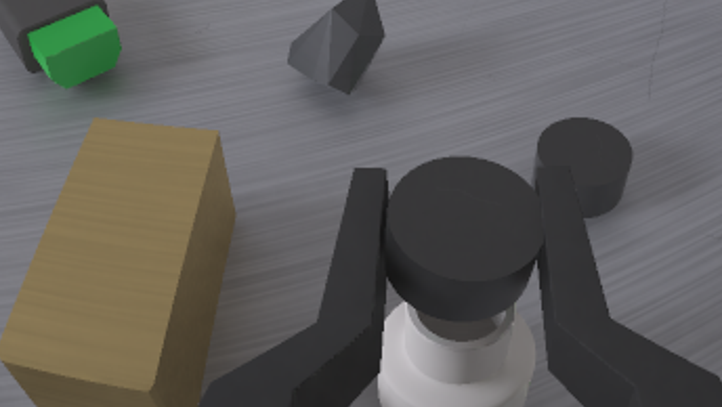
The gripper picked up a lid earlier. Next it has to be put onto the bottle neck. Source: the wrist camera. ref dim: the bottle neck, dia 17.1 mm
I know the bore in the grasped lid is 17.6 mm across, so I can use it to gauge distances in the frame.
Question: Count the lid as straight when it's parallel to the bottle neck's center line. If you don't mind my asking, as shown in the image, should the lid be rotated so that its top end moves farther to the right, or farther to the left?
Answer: Its top end should move 4° farther to the left.
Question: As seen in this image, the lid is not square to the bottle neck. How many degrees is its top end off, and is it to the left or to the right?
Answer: 4 degrees, to the right
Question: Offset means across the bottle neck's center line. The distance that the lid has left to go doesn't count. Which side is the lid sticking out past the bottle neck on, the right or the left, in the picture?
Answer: left
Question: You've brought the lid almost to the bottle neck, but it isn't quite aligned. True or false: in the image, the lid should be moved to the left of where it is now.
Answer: False
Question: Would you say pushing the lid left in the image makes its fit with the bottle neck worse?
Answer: Yes
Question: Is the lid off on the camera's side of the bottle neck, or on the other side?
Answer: the other side
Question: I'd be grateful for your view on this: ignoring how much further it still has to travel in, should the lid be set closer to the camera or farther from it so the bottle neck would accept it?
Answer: closer
